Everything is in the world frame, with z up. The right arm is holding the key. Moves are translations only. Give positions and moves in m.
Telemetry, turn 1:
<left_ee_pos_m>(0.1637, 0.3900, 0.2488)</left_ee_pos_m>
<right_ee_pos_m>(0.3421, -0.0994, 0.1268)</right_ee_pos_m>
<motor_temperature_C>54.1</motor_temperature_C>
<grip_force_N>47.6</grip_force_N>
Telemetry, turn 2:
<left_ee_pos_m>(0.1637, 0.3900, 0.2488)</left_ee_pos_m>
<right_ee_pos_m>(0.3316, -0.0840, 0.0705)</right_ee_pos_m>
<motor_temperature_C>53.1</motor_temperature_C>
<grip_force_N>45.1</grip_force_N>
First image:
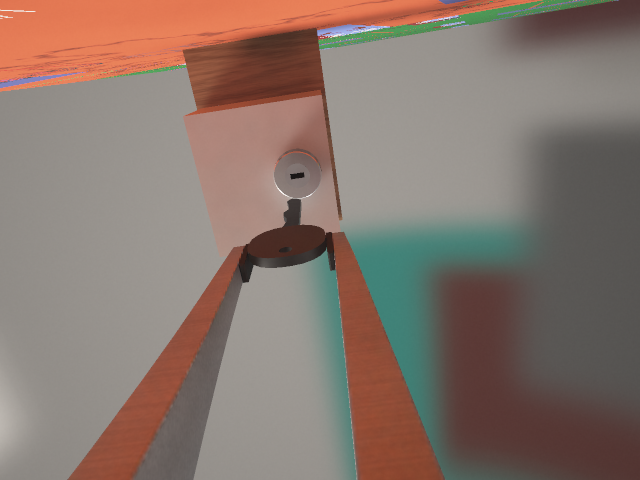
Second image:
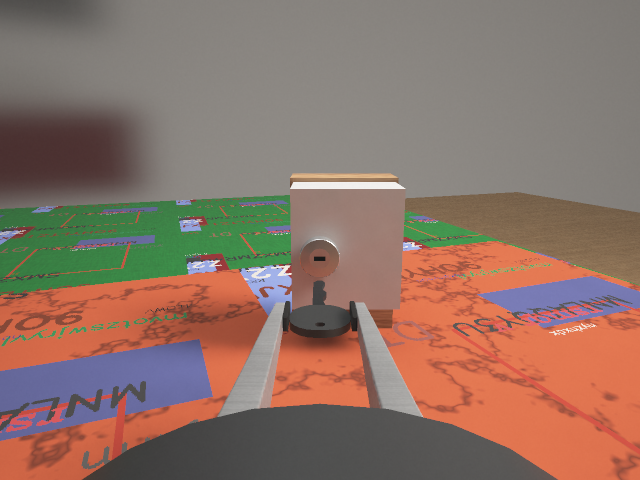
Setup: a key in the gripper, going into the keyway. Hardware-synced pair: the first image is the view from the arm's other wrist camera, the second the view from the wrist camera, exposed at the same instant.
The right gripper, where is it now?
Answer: (0.3316, -0.0840, 0.0705)
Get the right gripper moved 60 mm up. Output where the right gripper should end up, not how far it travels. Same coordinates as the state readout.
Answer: (0.3316, -0.0840, 0.1305)
